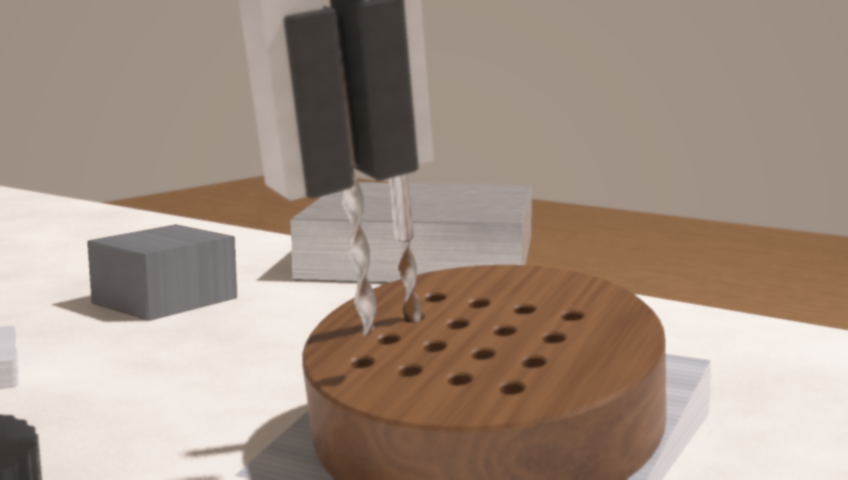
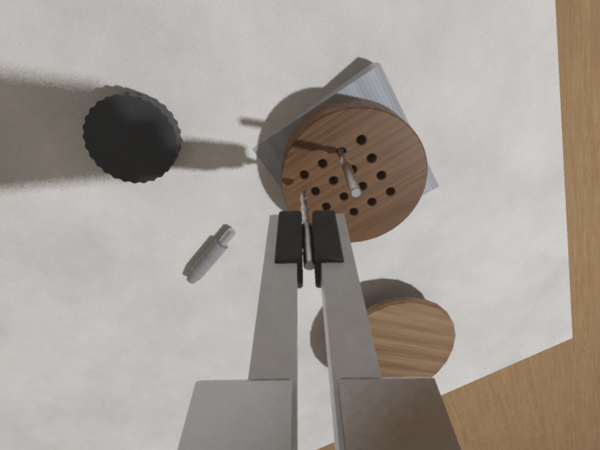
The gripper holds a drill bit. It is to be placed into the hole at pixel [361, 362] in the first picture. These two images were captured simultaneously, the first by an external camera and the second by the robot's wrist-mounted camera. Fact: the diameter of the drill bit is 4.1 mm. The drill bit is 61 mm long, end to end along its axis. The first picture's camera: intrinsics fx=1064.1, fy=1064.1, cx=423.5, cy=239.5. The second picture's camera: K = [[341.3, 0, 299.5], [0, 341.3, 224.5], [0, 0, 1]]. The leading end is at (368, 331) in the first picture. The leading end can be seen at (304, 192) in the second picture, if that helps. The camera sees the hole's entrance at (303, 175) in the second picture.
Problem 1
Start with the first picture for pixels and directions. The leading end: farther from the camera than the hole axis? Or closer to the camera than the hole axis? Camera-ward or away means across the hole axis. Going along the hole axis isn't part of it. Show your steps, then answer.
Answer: The first picture: leading end at (368, 331), hole at (361, 362)
The second picture: leading end at (304, 192), hole at (303, 175)
Let g be the gap along the axis, d the offset away from the first picture's camera, and s the offset to the right in the first picture
s ≈ 2.1 mm
In the first picture it looks 5.7 mm out along the axis: 0.89 g + 0.46 d = 5.7
In the second picture it looks 8.3 mm out along the axis: 0.39 g - 0.82 d + 0.42 s = 8.3
Solving: g = 8.9 mm, d = -4.8 mm
Answer: Closer
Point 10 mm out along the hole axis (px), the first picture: (356, 317)
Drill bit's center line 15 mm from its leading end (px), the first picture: (360, 259)
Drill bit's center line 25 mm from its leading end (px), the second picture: (305, 216)
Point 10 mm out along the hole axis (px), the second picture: (304, 183)
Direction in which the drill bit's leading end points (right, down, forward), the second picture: [-0.02, -0.49, 0.87]
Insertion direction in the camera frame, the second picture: [-0.01, -0.51, 0.86]
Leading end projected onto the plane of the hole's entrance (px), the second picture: (303, 184)
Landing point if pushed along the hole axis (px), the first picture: (373, 371)
